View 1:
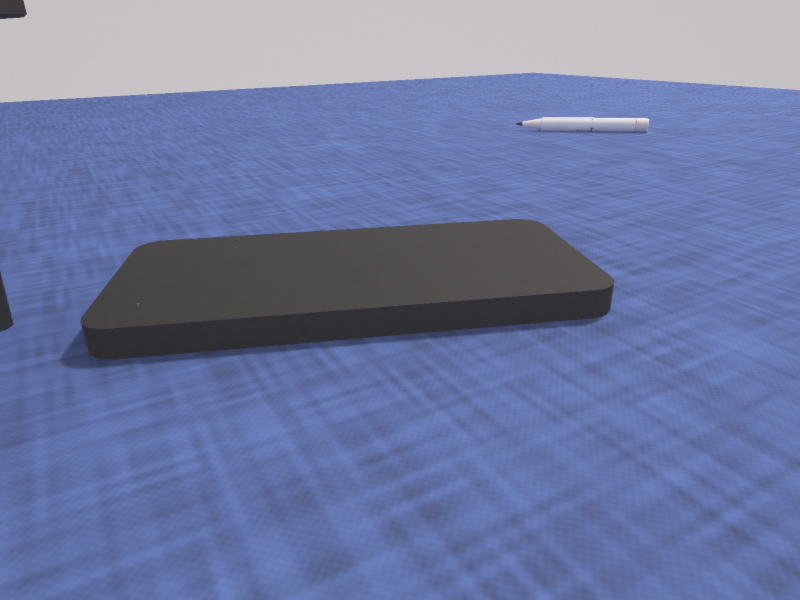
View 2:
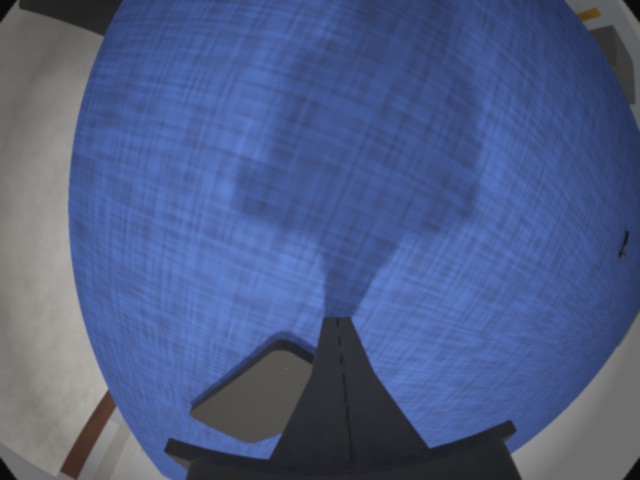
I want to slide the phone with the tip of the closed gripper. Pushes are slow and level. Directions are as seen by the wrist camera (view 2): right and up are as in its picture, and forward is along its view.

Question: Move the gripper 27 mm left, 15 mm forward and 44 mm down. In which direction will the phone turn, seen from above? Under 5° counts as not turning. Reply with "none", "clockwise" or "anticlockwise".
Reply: none

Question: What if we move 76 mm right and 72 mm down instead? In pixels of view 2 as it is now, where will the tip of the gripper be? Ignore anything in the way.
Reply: [444, 411]

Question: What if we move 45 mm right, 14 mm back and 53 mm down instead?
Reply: [413, 411]

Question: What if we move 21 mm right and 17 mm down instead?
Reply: [374, 353]
